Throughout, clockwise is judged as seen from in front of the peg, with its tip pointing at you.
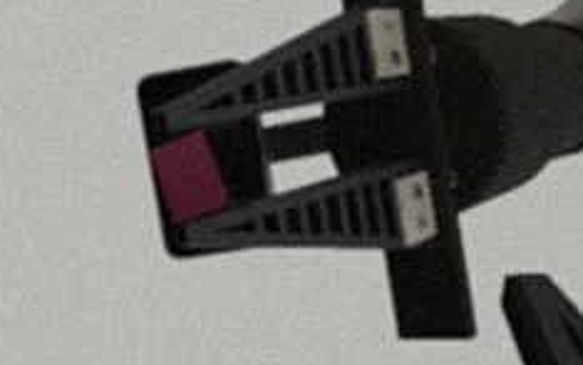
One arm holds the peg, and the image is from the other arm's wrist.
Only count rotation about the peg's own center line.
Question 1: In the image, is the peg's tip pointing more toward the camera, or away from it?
toward

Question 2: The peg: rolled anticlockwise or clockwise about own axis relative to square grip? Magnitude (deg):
anticlockwise, 10.9°
